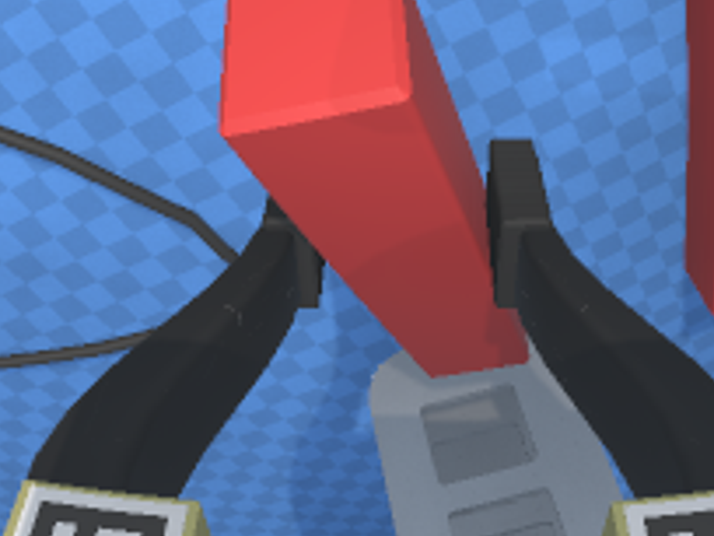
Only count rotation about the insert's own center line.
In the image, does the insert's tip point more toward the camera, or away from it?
away
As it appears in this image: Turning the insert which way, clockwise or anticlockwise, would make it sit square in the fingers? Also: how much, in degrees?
clockwise, 4 degrees
